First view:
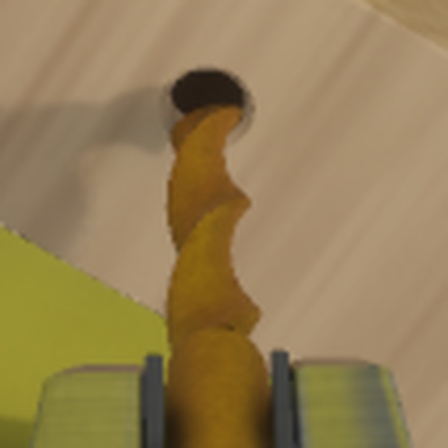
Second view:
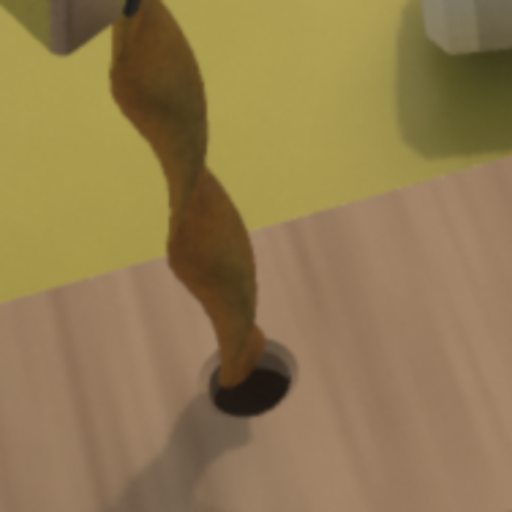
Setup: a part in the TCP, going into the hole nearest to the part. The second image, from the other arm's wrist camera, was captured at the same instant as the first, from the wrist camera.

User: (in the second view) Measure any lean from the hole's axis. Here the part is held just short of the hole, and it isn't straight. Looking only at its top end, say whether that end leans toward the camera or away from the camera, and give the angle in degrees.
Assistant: Away from the camera, 8°
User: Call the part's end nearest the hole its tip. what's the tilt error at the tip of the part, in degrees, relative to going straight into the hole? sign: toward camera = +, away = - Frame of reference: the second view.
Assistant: +8°
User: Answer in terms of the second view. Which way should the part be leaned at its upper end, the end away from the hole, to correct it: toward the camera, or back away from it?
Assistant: Toward the camera
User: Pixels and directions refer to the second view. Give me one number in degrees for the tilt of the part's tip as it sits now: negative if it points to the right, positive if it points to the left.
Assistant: -2°
